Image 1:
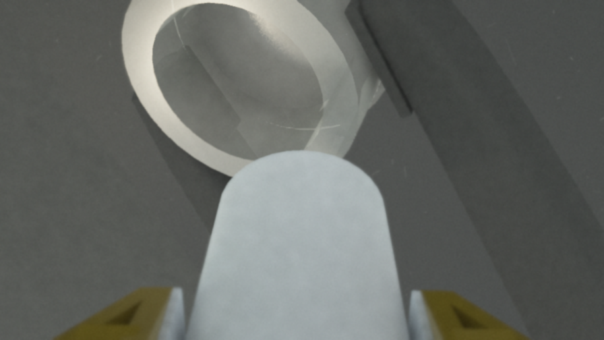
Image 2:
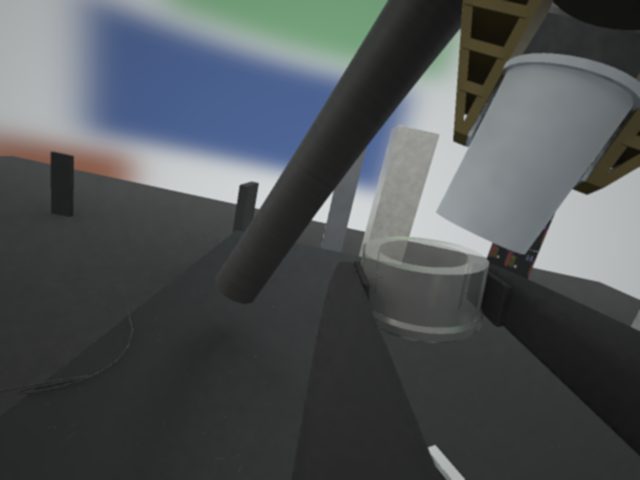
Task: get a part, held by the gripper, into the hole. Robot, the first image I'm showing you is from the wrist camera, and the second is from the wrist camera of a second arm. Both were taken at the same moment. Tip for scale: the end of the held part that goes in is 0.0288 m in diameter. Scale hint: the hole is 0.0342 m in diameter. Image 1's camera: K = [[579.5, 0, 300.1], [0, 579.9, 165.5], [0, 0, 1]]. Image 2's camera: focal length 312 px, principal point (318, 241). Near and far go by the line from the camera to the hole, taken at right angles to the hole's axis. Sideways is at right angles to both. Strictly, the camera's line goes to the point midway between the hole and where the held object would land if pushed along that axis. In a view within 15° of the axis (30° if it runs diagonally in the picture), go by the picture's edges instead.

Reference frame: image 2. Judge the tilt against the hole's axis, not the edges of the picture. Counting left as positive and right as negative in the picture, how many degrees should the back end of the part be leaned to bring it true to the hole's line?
20°

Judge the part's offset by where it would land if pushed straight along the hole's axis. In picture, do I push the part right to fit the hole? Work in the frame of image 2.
No

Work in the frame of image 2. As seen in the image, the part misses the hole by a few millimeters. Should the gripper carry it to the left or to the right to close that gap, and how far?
To the left, 17.0 mm

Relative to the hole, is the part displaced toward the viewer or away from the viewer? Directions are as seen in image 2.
Toward the viewer
